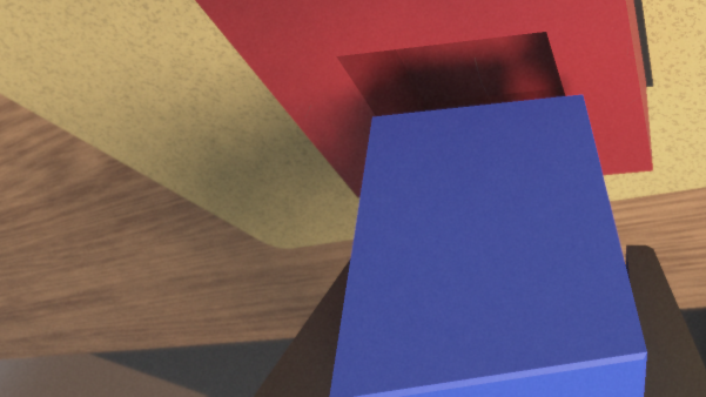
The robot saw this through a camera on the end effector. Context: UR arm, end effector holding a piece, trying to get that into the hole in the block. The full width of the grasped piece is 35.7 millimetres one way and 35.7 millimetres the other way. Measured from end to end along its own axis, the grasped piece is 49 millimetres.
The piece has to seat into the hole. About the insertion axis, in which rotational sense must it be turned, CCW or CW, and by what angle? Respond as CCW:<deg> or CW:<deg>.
CCW:10

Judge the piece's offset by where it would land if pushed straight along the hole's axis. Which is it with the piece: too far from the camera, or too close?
Too far from the camera, 2.2 mm.

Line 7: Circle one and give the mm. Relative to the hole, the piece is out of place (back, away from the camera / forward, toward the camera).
Back, away from the camera, 2.2 mm

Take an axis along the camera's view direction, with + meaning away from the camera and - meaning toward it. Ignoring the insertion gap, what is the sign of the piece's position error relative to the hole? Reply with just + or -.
+

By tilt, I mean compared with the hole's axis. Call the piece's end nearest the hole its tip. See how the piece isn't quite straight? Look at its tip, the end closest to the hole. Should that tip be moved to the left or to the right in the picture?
Right

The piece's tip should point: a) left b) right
b

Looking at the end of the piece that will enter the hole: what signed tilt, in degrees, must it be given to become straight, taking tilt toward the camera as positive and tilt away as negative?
14°

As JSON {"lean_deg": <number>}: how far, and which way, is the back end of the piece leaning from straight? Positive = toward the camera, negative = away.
{"lean_deg": 14}

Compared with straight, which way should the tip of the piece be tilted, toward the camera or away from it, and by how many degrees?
Toward the camera, 14°

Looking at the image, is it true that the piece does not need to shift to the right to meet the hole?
Yes

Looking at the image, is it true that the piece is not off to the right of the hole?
No
